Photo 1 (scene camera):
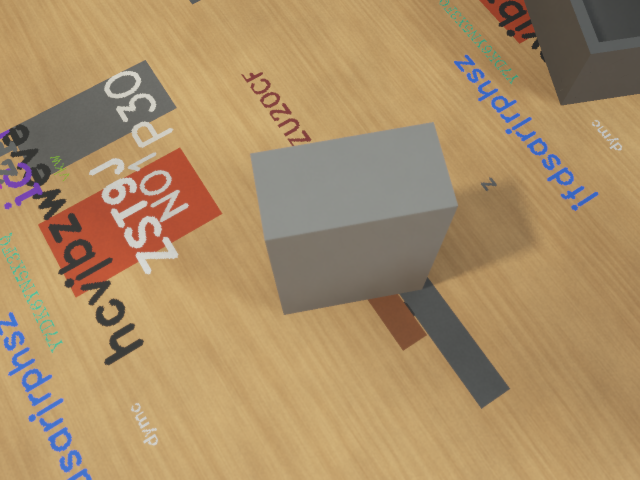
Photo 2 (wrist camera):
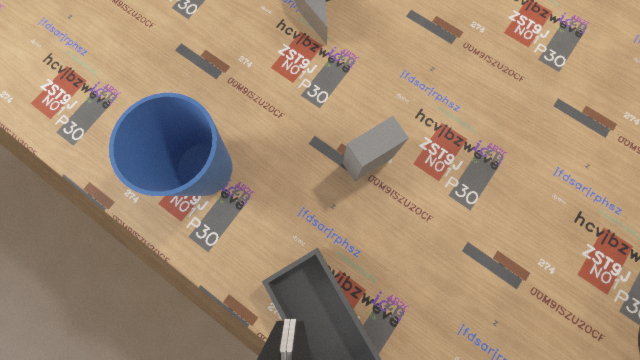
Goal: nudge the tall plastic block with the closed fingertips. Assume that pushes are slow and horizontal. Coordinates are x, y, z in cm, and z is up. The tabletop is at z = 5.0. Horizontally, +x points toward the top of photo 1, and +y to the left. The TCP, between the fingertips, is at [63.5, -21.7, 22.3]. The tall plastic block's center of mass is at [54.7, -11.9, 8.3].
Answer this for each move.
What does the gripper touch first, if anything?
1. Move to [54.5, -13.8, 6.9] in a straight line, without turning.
The tall plastic block
